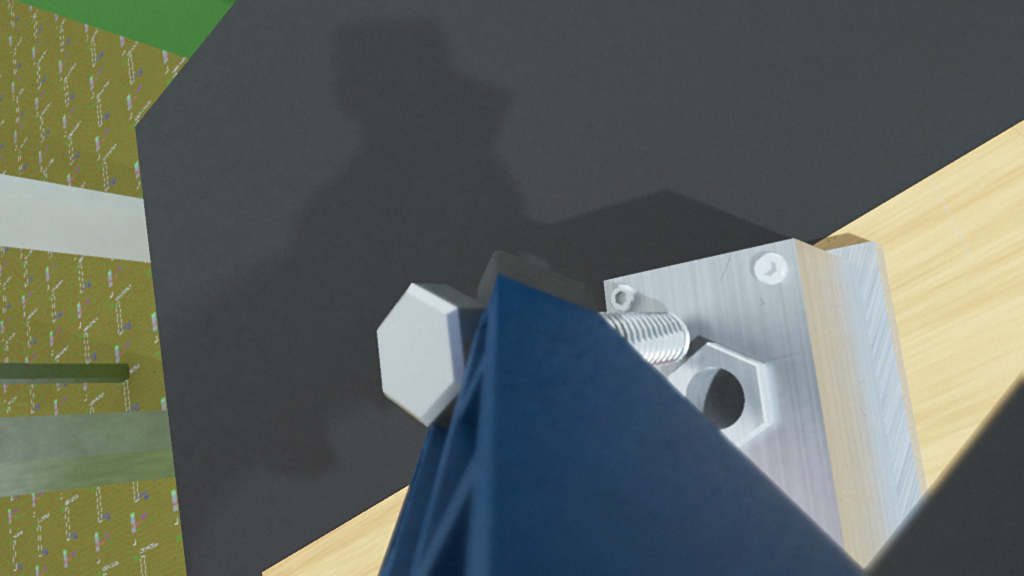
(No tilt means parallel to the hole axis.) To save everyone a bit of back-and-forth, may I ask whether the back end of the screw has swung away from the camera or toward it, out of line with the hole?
Away

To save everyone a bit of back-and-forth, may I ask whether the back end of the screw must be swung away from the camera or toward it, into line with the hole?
Toward

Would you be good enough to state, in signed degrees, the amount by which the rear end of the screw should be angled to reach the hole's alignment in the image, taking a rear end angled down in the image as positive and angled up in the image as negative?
-4°

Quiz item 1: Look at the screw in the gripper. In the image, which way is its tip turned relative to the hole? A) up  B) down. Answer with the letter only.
A

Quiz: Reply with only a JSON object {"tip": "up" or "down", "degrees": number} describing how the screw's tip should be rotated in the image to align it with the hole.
{"tip": "down", "degrees": 4}

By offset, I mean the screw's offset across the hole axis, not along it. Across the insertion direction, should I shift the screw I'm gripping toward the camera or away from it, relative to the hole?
I should shift it toward the camera.

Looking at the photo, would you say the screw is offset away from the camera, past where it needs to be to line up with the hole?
Yes

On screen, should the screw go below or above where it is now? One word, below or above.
below
